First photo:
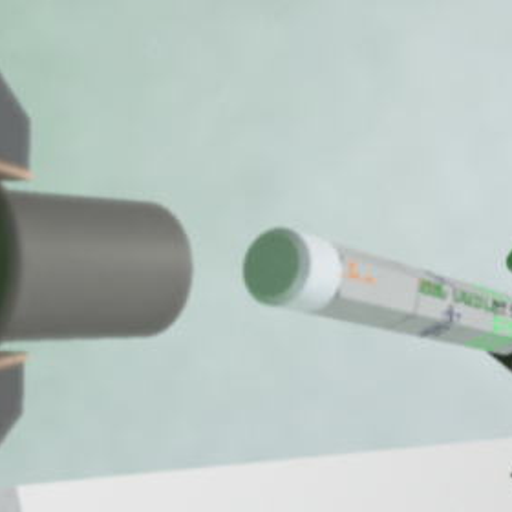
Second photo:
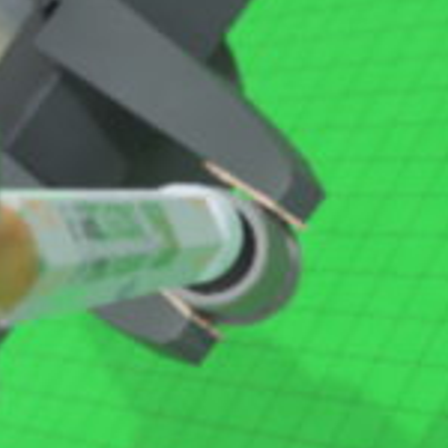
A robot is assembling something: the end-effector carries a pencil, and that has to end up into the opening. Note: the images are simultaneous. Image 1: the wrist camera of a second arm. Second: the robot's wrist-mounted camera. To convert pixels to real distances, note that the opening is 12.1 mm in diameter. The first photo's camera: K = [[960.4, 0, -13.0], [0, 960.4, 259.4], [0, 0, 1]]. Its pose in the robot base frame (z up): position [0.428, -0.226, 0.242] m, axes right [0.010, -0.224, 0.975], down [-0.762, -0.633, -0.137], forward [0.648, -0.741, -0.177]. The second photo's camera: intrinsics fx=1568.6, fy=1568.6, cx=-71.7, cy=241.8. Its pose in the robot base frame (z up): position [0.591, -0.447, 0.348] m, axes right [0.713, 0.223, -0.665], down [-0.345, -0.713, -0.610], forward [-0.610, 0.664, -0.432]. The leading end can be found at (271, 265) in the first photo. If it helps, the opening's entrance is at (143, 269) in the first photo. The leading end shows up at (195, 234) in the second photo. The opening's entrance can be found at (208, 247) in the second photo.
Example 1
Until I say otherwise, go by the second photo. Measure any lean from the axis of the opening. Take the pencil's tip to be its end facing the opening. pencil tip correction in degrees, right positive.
-3
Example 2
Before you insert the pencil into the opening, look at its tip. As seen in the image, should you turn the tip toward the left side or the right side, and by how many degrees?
The left side, 3 degrees
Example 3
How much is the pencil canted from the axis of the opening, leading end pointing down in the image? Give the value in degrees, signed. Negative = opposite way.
-7
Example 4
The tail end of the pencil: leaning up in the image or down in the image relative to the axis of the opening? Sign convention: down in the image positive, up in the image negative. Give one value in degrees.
7
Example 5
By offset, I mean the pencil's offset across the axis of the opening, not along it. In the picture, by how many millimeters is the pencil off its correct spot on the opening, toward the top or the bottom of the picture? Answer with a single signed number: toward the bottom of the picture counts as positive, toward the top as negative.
+1 mm
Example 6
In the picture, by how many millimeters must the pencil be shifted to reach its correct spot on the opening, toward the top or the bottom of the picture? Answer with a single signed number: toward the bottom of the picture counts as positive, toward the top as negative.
-1 mm
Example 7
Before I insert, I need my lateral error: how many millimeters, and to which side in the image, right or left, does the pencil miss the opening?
3 mm, right
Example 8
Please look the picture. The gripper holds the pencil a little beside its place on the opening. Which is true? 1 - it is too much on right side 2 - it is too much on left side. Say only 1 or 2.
1
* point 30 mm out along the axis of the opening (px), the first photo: (310, 273)
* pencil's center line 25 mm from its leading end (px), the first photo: (375, 291)
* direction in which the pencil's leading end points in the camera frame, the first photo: [-0.78, -0.16, -0.60]
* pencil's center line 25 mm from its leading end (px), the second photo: (136, 240)
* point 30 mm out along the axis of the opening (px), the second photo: (161, 221)
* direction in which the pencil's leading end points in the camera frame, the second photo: [0.38, -0.03, 0.92]
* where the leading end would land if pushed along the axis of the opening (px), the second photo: (231, 254)
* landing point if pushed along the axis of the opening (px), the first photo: (125, 260)
